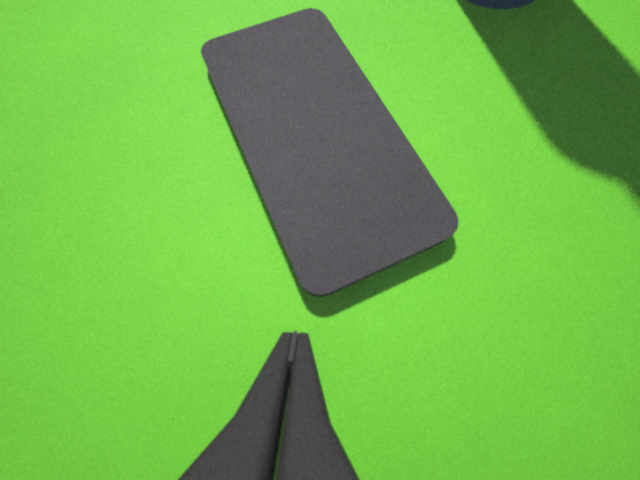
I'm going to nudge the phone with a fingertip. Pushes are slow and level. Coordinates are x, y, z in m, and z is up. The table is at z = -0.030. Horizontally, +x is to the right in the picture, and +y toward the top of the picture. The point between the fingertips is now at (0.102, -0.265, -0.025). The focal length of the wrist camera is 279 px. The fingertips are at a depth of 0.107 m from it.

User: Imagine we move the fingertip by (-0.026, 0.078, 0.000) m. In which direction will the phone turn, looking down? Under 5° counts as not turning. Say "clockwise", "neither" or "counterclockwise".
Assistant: neither
